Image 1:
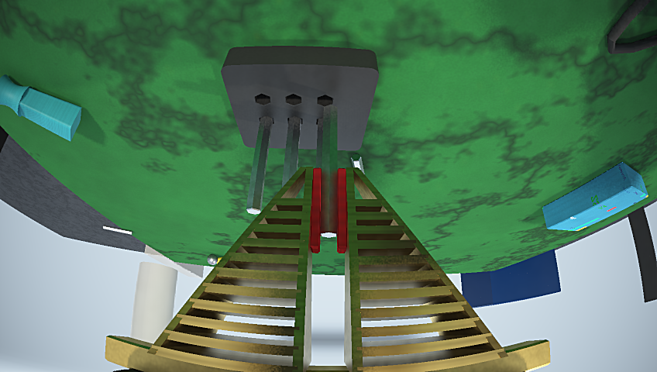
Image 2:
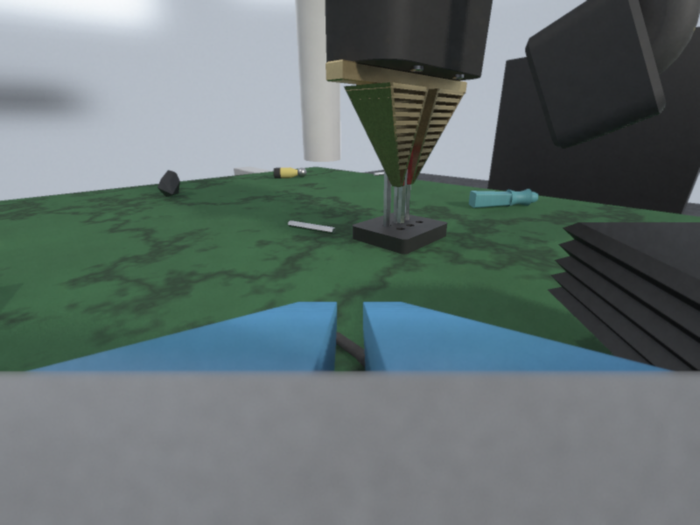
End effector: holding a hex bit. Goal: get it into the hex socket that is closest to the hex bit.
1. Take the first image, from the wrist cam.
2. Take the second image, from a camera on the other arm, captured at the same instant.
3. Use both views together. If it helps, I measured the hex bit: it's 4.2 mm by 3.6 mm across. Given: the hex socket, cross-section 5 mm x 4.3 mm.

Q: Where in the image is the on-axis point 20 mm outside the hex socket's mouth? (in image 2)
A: (401, 191)
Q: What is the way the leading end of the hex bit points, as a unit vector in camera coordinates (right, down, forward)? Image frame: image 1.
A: [0.00, -0.89, 0.45]
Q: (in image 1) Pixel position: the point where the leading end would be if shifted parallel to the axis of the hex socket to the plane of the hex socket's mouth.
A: (330, 98)
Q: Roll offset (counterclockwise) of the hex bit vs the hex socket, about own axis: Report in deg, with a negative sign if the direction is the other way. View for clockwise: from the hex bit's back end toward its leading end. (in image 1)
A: 2.5
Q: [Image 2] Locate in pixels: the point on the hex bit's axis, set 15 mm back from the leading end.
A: (402, 194)
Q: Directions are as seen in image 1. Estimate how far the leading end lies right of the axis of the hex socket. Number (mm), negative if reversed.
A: 2
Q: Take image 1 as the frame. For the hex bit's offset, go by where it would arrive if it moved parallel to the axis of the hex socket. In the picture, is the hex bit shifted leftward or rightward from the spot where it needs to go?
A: It's shifted rightward.
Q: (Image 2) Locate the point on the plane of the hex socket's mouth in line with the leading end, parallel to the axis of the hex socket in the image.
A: (400, 229)
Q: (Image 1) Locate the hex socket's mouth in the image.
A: (325, 101)
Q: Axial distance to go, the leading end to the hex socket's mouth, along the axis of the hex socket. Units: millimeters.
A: 4 mm
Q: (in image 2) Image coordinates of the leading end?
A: (400, 222)
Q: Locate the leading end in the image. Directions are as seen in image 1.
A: (330, 108)
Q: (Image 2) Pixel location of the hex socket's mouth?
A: (400, 228)
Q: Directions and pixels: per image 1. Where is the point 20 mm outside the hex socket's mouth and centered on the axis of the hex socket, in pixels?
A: (323, 161)
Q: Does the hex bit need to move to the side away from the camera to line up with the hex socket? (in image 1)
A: Yes
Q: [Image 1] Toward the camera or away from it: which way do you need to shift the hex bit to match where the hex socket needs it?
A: Away
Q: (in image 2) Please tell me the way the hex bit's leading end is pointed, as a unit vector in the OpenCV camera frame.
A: [0.01, 0.91, 0.40]
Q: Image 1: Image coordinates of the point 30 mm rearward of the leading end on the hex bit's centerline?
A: (329, 212)
